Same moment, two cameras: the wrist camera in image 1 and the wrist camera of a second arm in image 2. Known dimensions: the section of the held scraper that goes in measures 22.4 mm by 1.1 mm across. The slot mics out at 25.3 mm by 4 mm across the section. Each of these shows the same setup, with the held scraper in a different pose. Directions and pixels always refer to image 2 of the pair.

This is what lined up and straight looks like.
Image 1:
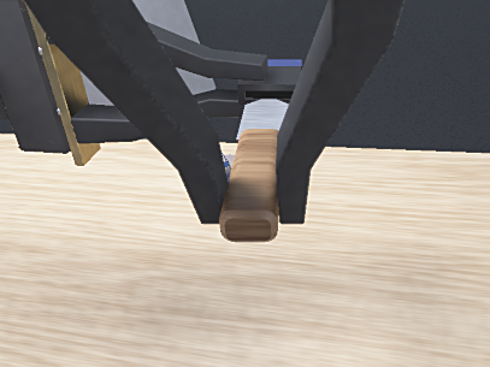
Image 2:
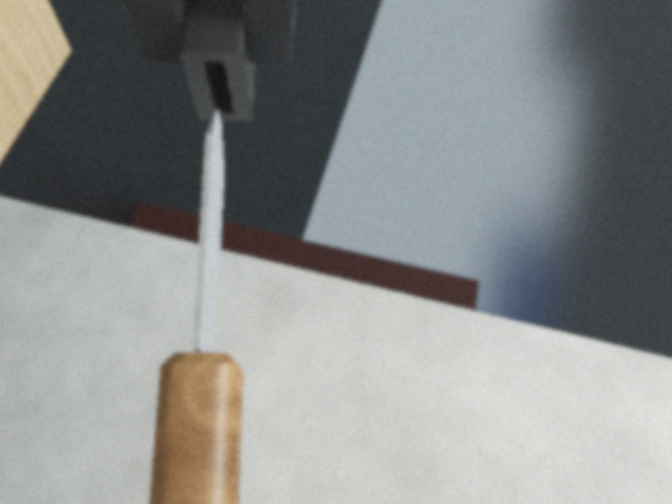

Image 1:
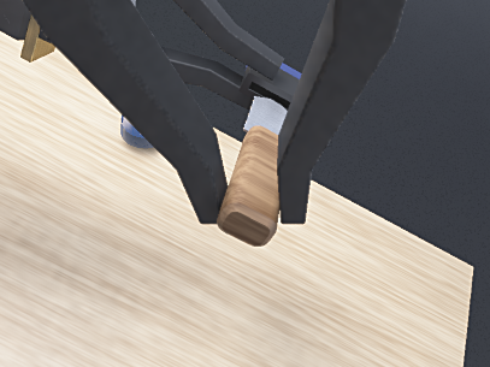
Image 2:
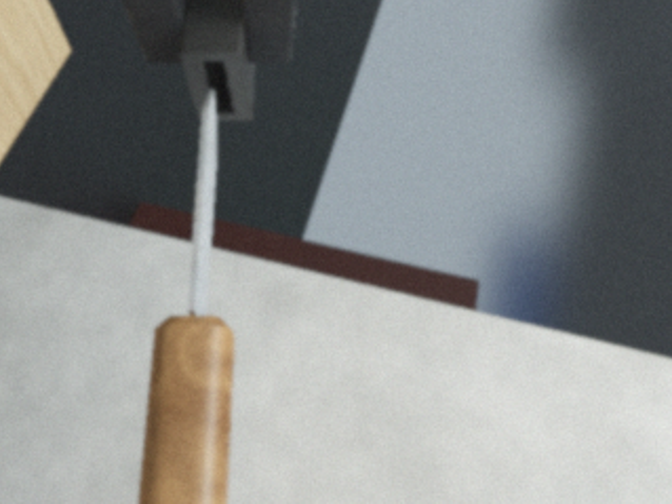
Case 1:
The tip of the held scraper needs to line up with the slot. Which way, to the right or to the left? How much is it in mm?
right, 1 mm
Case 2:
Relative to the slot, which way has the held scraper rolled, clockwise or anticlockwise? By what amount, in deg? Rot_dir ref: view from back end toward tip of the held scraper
clockwise, 2°
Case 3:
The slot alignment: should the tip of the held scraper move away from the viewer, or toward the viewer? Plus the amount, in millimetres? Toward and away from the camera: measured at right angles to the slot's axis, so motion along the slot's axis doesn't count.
toward, 3 mm
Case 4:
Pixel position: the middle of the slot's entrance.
(219, 89)
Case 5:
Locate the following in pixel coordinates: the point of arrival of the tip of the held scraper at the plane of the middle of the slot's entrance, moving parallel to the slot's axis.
(212, 95)
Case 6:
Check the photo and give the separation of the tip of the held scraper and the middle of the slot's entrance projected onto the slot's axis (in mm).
0 mm

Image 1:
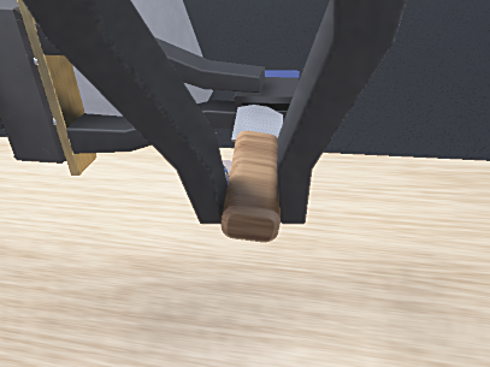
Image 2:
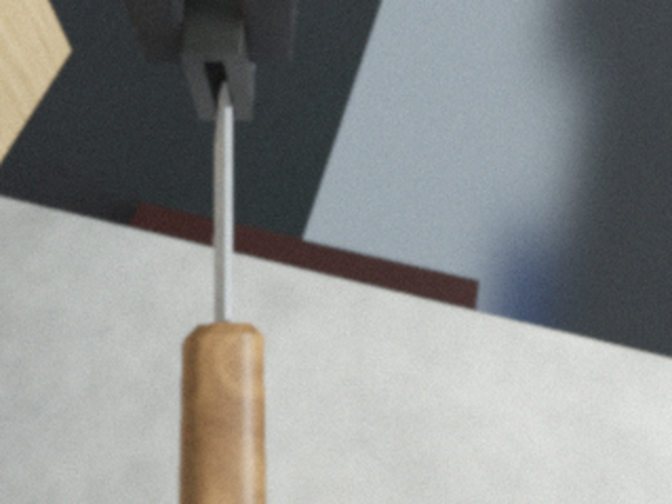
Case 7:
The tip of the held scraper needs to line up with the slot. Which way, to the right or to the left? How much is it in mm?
left, 1 mm
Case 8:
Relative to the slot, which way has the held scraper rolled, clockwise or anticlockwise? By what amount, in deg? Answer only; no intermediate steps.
clockwise, 11°
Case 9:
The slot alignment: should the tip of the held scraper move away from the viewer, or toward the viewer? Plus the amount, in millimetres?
away, 3 mm
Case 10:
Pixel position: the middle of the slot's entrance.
(219, 89)
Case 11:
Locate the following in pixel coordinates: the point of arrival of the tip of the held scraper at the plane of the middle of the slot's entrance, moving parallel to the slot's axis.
(223, 83)
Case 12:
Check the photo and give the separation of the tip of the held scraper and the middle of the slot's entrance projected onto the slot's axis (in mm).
1 mm

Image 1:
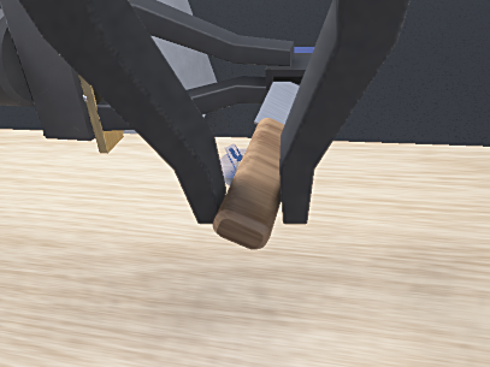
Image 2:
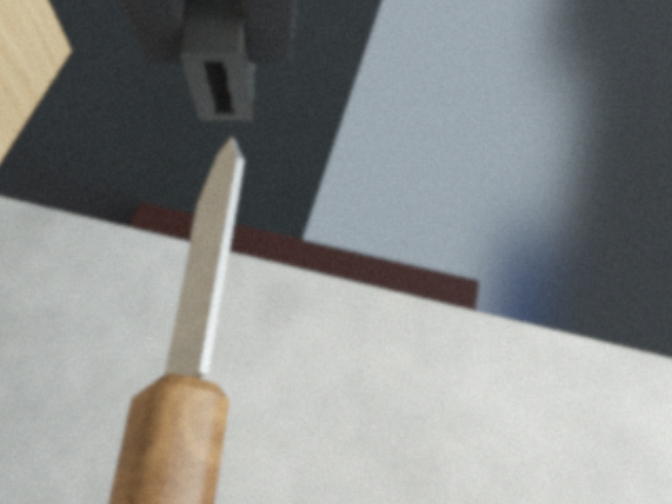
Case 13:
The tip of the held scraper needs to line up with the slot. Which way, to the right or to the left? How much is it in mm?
left, 2 mm
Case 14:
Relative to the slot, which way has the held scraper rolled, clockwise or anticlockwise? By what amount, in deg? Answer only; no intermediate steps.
clockwise, 24°
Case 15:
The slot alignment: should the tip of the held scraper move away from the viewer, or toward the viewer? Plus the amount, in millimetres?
0 mm
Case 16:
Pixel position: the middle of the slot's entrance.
(219, 89)
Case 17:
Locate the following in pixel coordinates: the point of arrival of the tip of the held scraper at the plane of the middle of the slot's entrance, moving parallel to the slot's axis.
(229, 89)
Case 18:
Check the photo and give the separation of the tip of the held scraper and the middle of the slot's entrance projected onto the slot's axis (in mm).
12 mm

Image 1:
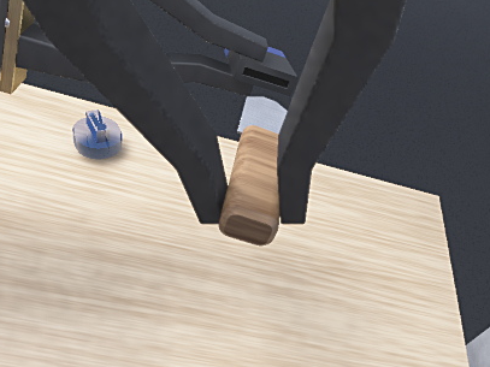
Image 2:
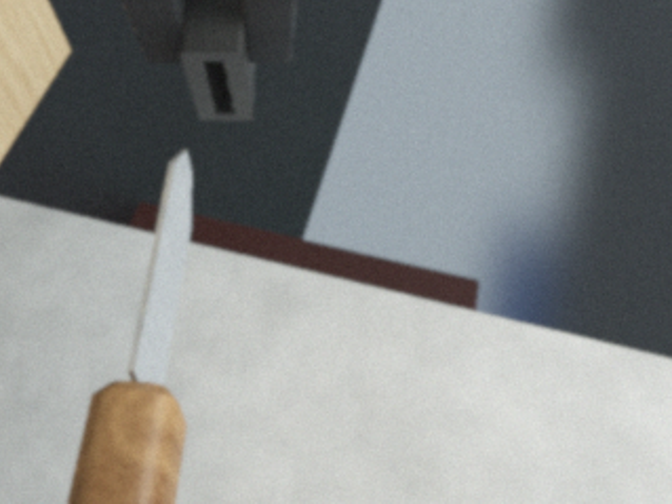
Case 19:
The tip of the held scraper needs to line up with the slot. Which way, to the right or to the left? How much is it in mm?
right, 5 mm
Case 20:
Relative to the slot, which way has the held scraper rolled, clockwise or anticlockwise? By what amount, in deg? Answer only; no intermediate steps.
anticlockwise, 1°
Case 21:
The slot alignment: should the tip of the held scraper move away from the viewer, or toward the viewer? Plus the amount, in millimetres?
toward, 1 mm
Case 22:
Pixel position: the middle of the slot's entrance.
(219, 89)
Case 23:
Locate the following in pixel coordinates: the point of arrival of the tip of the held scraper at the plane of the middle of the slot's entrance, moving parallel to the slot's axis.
(192, 90)
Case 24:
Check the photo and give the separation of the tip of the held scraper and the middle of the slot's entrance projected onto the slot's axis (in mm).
15 mm

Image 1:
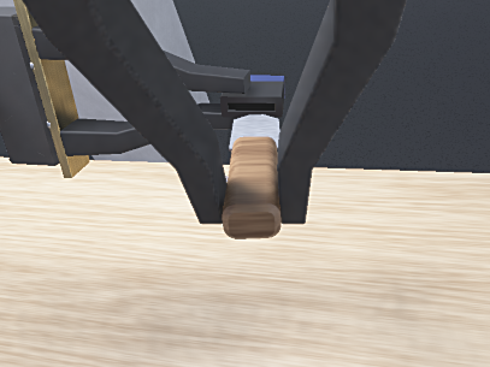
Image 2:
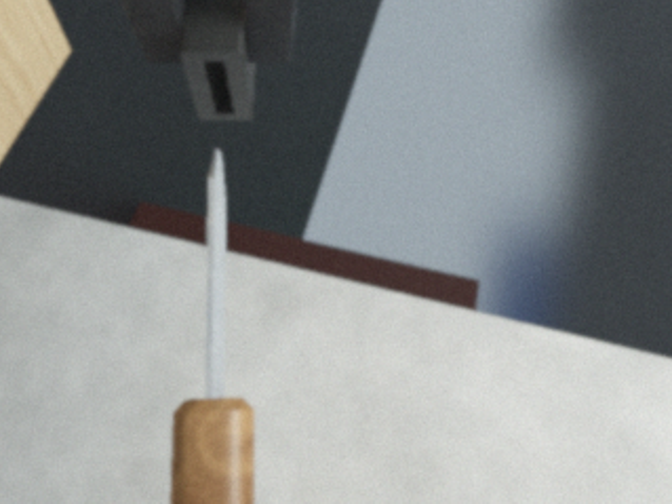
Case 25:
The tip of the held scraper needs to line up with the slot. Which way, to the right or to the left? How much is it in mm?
left, 1 mm
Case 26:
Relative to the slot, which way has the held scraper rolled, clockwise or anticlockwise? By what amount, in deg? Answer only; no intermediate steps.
0°
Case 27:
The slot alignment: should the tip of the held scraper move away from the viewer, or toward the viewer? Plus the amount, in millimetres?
toward, 4 mm
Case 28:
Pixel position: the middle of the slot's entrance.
(219, 89)
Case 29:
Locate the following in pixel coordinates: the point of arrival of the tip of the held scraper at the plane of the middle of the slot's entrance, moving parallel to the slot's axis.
(221, 97)
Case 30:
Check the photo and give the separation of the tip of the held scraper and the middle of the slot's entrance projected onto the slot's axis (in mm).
12 mm
